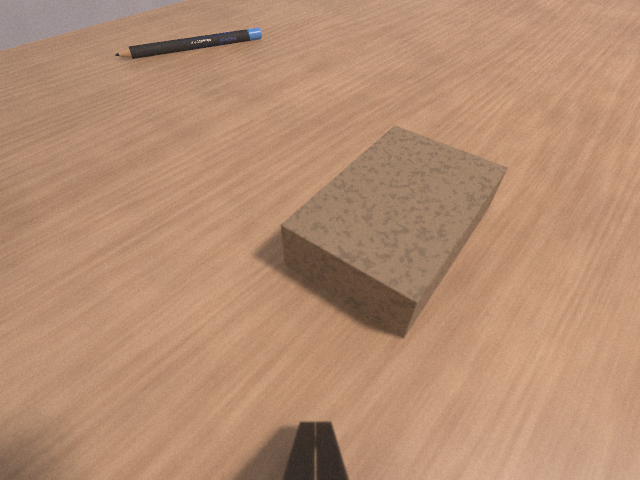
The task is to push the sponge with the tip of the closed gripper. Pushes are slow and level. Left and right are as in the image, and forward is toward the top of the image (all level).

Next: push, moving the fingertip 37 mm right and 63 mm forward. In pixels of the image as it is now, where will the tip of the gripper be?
(401, 271)

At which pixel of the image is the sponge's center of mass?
(398, 215)

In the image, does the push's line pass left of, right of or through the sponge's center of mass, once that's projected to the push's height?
Right of it

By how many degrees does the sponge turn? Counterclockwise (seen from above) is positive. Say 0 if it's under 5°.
9

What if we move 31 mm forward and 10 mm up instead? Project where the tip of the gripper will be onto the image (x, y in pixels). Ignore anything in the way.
(316, 325)
